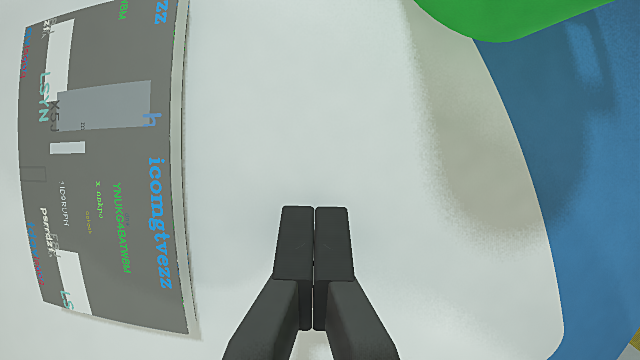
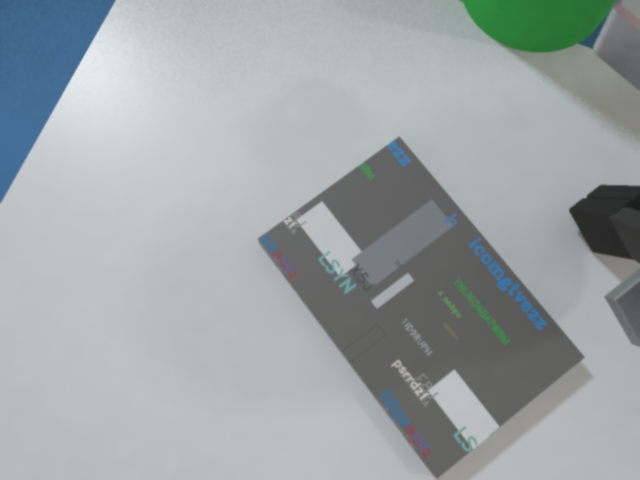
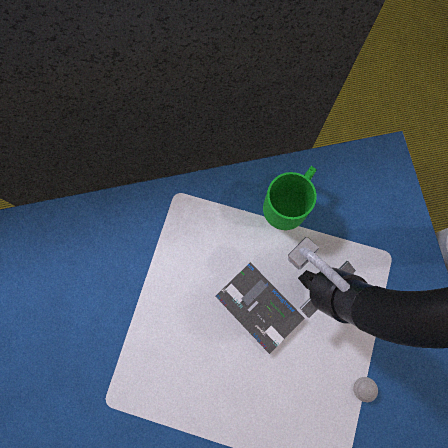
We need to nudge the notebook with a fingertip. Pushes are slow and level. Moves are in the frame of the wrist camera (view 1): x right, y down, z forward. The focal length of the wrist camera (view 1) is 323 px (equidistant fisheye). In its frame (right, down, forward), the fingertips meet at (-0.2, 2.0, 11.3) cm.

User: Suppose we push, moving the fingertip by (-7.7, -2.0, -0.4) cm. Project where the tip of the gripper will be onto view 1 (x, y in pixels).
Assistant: (118, 179)

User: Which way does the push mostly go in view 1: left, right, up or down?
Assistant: left

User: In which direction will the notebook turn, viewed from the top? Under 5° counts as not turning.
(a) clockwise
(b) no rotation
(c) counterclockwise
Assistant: b
